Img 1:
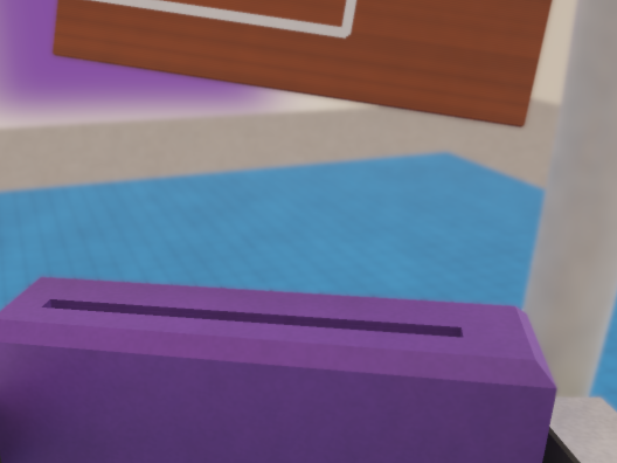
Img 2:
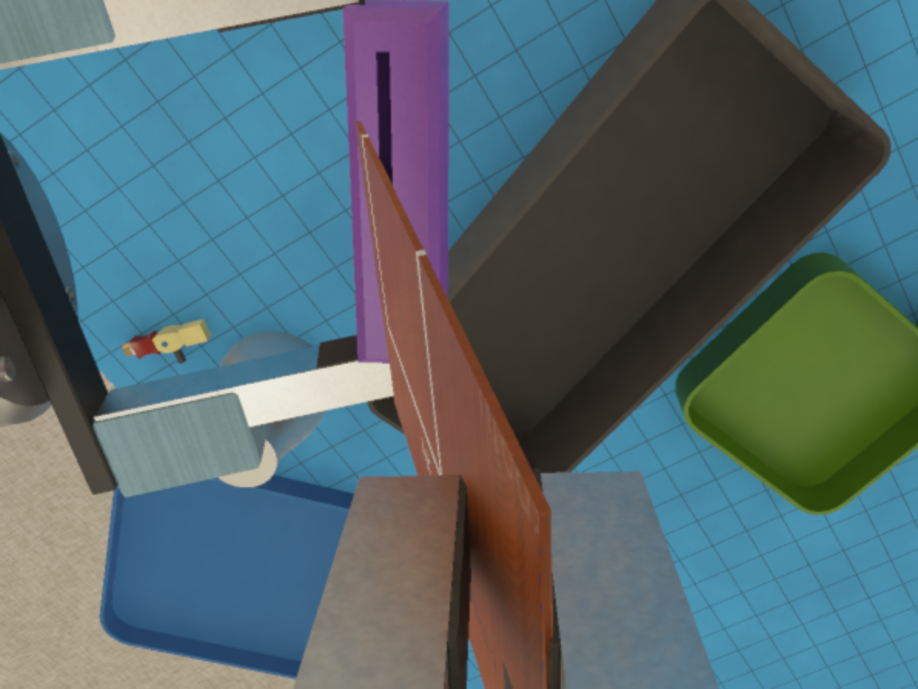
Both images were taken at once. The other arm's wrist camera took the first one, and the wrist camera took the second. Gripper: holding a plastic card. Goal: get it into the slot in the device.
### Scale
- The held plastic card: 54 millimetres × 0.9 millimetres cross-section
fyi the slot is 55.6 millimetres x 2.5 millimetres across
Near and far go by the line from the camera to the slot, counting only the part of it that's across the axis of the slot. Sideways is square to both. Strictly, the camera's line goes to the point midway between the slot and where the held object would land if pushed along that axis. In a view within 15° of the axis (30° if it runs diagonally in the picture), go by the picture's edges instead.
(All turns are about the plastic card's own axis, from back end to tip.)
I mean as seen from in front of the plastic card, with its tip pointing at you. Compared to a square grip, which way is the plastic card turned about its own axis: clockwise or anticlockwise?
clockwise
